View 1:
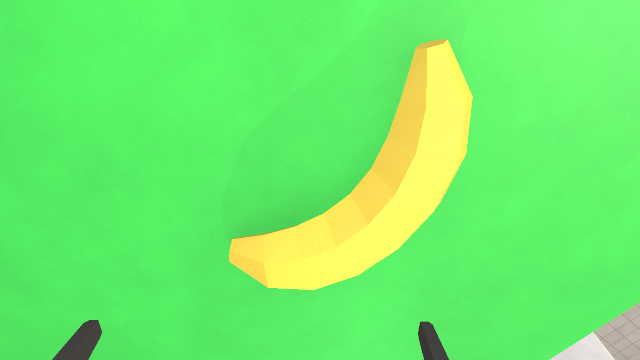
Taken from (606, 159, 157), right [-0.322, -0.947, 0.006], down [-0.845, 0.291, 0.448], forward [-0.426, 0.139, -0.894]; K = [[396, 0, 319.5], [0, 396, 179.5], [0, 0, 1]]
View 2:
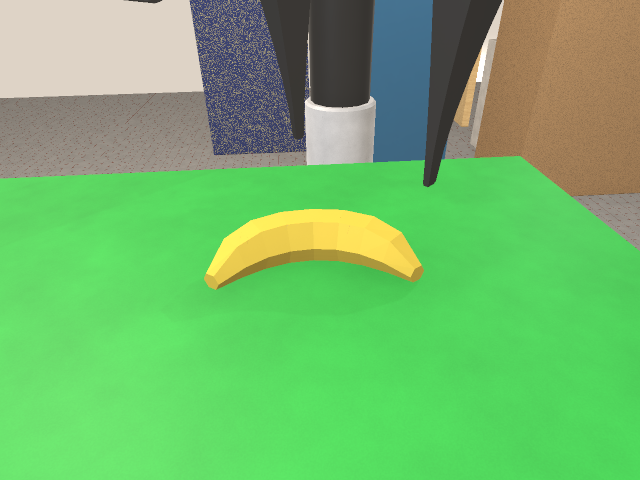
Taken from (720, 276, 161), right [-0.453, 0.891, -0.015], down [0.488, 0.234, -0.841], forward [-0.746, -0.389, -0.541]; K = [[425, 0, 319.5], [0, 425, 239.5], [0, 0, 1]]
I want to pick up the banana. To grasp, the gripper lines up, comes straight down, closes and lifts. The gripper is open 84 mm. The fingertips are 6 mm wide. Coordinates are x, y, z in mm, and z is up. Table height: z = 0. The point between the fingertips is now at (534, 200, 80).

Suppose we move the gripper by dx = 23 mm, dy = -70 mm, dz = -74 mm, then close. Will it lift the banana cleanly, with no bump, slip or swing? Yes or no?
Yes

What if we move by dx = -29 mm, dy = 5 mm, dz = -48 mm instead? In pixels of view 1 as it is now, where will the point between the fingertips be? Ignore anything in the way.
(291, 287)

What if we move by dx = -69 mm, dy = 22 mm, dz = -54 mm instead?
(289, 350)

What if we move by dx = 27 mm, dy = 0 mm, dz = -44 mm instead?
(246, 169)

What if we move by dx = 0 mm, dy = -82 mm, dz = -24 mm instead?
(533, 193)

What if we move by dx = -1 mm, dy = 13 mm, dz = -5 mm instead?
(219, 327)

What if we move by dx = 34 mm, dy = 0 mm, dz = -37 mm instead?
(233, 158)
